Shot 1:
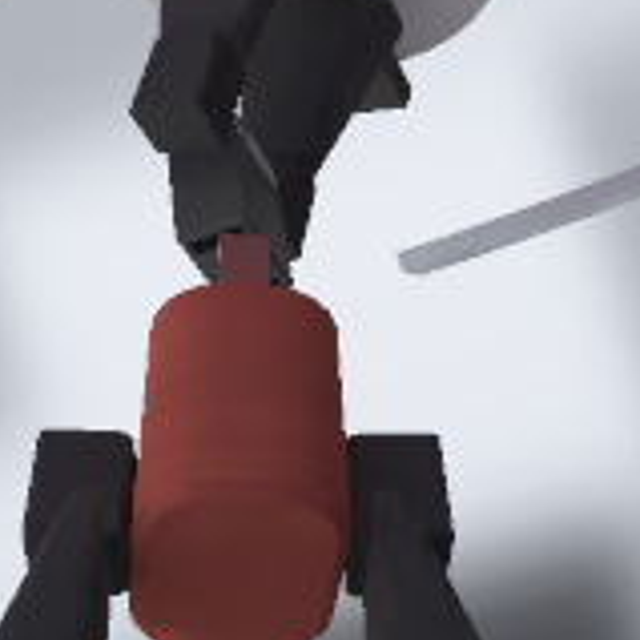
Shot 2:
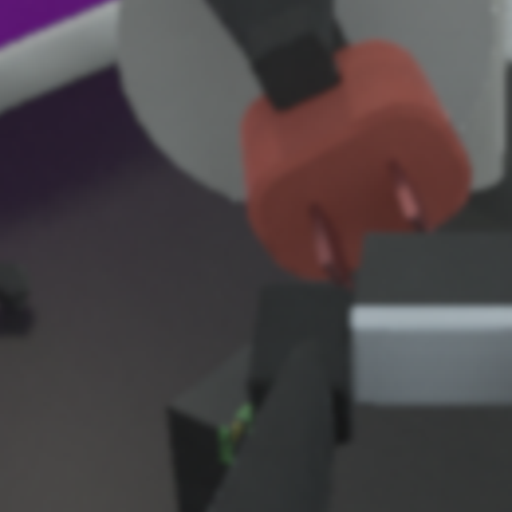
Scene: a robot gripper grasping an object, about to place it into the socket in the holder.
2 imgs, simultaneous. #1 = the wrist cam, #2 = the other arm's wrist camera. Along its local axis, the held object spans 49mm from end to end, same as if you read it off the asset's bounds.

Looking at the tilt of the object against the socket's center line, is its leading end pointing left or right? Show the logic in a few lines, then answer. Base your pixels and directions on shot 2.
Leading end at (381, 258)
30 mm back along its center line: (352, 164)
If it were straight, that would be at (390, 171)
The difference has a component of 38.2 px left
At about 6.68 px/mm, that's 38.2 / 6.68 = 5.7 mm
Its rear end leans asin(5.7 / 30) = 11° that way, so its leading end points right
=> Right
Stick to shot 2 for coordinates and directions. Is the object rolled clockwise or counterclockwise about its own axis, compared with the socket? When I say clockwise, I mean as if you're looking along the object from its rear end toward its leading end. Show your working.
Across its leading end, its midline runs from (333, 283) to (429, 231)
Matched to the socket, that would run from (325, 261) to (436, 253)
So it's rolled about 28° clockwise
=> Clockwise
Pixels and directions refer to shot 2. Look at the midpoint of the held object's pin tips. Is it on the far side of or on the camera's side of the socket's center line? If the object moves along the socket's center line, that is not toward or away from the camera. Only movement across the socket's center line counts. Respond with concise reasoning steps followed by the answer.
Shot 2: leading end at (381, 258), socket at (439, 267)
Shot 1: leading end at (240, 275), socket at (236, 266)
Let g be the gap along the axis, d the offset away from shot 2's camera, and s the offset to the right in shot 2
s ≈ -7.2 mm
In shot 2 it looks 1.2 mm out along the axis: 0.45 g - 0.89 d - 0.05 s = 1.2
In shot 1 it looks 1.2 mm out along the axis: 0.77 g - 0.23 d + 0.59 s = 1.2
Solving: g = 8.0 mm, d = 3.1 mm
=> Far side
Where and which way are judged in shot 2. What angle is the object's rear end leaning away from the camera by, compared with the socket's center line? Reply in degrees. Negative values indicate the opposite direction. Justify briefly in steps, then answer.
Leading end at (381, 258)
30 mm back along its center line: (352, 164)
If it were straight, that would be at (390, 171)
The difference has a component of 5.7 px towards the camera
At about 6.03 px/mm, that's 5.7 / 6.03 = 0.9 mm
Its rear end leans asin(0.9 / 30) = 2° that way, so its leading end points away from the camera
=> -2
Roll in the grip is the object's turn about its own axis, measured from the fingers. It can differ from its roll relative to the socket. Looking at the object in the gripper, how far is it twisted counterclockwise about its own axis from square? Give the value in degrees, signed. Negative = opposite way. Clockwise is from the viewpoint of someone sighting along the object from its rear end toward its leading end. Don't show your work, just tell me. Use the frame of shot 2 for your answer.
-4
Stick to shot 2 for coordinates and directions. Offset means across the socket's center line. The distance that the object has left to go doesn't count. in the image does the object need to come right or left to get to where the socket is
right
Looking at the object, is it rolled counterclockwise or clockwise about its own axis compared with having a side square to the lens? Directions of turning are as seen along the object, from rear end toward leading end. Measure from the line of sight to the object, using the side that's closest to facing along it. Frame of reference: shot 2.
Clockwise
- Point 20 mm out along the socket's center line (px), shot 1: (253, 383)
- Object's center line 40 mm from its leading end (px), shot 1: (237, 518)
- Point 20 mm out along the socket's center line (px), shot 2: (439, 202)
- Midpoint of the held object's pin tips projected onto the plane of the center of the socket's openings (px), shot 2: (378, 286)
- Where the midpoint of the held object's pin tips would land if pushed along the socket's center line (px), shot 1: (233, 229)
